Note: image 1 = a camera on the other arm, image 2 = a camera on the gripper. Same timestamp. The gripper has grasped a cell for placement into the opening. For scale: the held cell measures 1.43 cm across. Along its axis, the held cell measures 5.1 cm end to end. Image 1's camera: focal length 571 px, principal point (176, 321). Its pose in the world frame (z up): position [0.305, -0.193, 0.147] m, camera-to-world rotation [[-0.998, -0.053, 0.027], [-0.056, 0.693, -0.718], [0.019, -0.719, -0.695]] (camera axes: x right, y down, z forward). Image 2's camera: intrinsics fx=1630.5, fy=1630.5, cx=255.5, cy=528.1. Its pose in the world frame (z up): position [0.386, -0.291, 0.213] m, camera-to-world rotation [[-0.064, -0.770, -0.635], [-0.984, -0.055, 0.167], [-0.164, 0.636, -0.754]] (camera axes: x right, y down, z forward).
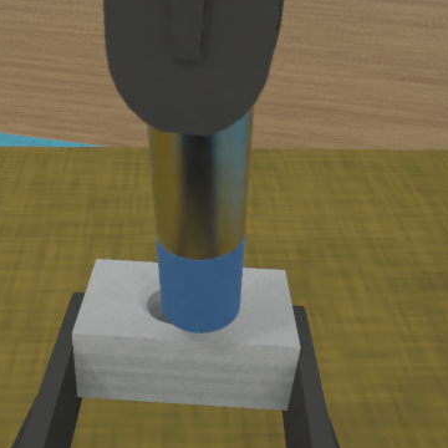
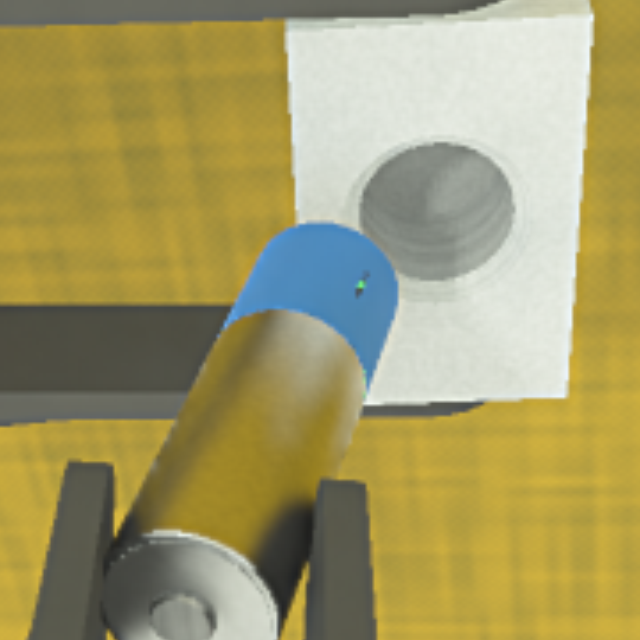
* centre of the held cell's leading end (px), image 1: (200, 304)
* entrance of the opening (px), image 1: (184, 298)
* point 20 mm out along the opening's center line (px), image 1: (190, 207)
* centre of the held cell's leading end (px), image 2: (326, 287)
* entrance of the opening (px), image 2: (437, 222)
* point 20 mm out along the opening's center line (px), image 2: (450, 335)
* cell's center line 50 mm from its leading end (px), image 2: (185, 613)
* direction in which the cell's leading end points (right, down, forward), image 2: [0.24, -0.59, 0.77]
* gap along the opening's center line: 6.3 mm
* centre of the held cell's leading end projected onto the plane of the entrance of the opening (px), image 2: (326, 253)
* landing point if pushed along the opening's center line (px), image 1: (198, 332)
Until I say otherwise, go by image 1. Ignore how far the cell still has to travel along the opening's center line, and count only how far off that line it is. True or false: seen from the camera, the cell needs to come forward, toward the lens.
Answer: False
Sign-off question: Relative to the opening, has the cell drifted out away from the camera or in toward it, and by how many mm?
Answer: In toward the camera, 11.0 mm
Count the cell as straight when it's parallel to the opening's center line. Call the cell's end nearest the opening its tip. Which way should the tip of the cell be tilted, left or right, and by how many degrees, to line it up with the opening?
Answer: Left, 3 degrees
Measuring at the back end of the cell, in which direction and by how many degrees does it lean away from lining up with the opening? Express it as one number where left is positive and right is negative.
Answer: +3°
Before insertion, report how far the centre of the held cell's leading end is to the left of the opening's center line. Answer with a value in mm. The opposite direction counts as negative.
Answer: -3.1
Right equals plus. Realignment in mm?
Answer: -3.1 mm
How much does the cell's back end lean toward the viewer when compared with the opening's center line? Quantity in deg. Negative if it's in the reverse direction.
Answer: 12
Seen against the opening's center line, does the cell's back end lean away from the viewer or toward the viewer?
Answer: toward
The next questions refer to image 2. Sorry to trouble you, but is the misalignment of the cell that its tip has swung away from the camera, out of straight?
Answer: Yes
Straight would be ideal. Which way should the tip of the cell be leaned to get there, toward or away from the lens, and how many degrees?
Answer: Toward the lens, 4°
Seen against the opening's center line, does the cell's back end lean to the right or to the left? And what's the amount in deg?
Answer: left, 12 degrees
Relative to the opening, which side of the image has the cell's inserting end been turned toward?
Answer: Right
